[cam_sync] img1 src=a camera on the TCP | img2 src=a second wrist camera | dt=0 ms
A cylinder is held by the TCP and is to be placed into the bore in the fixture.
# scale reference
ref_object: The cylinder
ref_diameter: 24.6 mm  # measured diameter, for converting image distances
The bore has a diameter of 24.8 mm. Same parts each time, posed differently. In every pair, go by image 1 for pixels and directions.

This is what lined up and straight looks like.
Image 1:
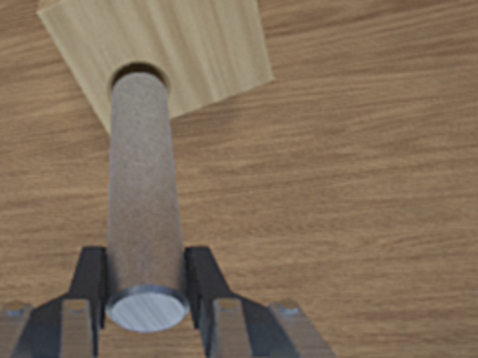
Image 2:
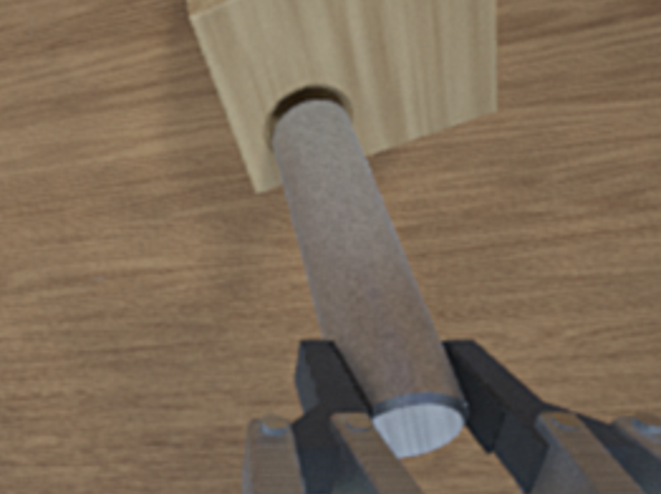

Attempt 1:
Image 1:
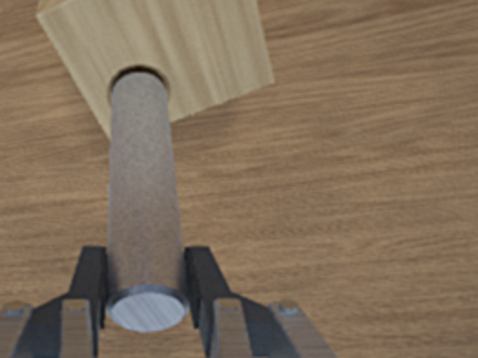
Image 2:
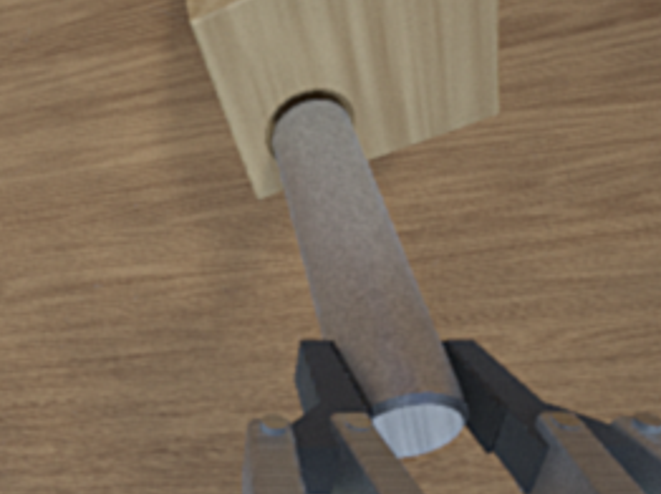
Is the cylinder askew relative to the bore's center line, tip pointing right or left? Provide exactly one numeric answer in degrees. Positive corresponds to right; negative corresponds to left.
1
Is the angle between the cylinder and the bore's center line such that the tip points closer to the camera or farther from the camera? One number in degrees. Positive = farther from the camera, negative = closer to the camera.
-1
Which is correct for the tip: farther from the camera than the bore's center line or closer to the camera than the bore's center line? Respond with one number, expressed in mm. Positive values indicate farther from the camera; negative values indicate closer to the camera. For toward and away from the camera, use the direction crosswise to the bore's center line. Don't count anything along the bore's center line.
0.0
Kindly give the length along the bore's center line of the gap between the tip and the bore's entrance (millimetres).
1.5 mm

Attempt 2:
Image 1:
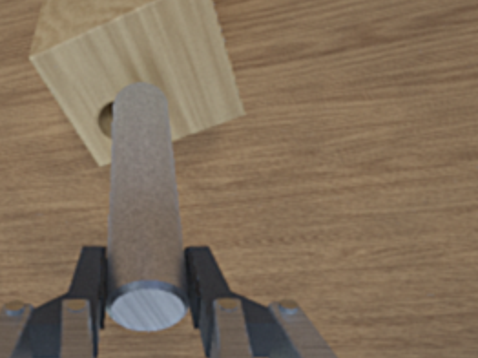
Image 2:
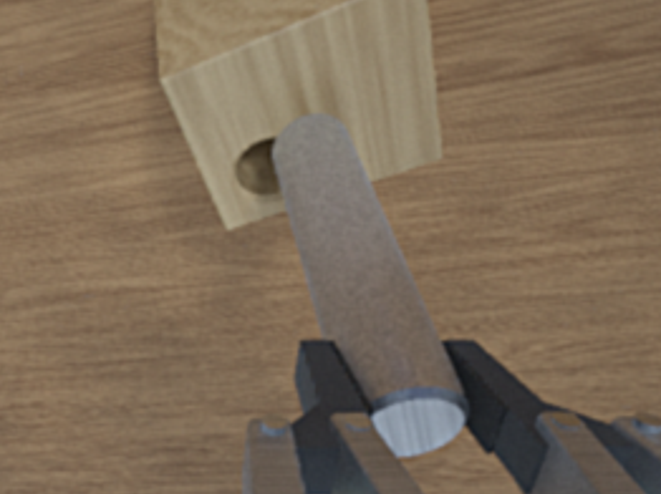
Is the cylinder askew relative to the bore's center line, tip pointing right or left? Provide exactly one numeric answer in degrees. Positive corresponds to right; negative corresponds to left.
0
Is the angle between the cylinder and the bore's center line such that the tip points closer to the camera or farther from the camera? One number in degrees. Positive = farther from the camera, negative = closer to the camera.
3
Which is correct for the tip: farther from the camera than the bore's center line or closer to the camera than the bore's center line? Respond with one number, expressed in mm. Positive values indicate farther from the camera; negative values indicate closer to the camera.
-17.3
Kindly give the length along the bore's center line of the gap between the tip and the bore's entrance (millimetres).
10.5 mm

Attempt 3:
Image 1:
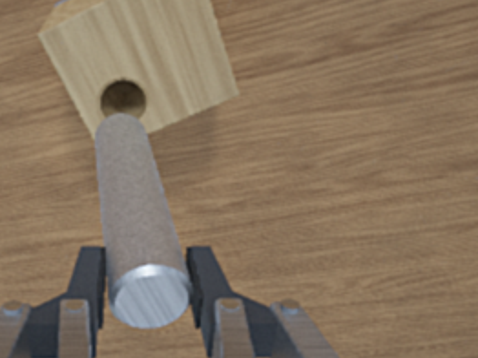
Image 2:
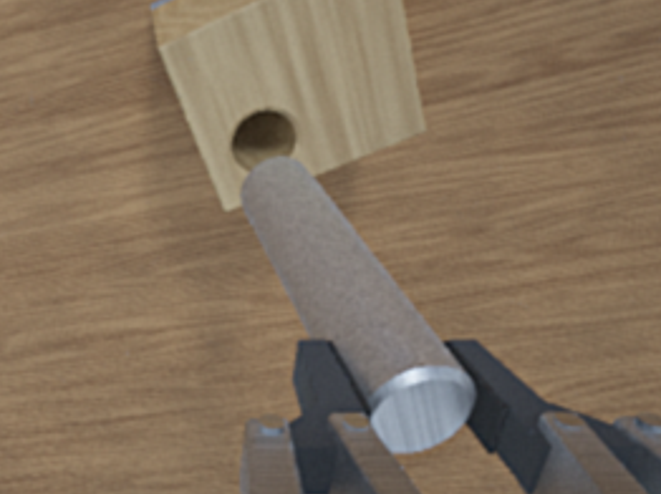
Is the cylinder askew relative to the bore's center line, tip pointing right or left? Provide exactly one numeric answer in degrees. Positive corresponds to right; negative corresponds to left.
-5
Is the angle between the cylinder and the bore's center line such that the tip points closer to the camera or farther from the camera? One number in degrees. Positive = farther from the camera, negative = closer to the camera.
0
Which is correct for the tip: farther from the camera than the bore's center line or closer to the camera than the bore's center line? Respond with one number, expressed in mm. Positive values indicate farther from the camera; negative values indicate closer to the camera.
4.2
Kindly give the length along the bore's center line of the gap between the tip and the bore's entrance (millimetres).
30.8 mm

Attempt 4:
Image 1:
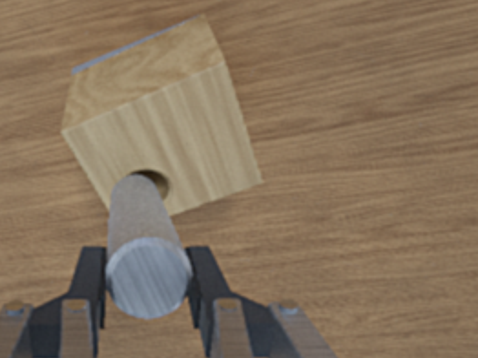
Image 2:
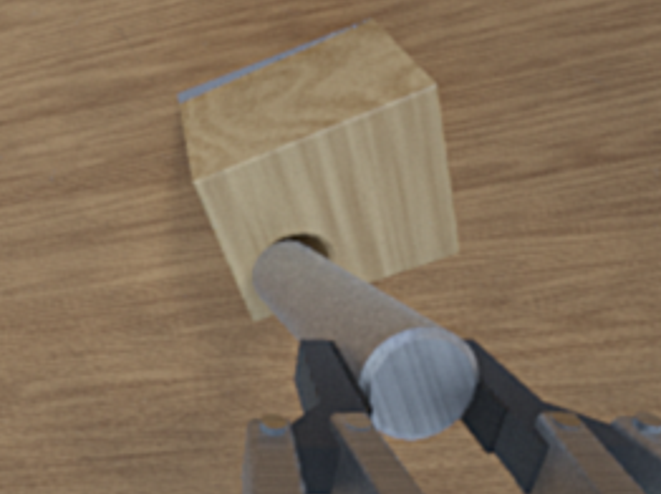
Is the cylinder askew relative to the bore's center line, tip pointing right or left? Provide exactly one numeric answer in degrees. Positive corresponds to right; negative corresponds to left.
-2
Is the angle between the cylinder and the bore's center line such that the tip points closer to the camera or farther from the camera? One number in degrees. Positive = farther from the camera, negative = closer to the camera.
24
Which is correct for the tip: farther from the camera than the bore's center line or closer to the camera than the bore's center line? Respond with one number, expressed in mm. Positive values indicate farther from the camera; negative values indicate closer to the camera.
-1.0
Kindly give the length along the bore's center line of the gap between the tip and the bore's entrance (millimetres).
6.4 mm
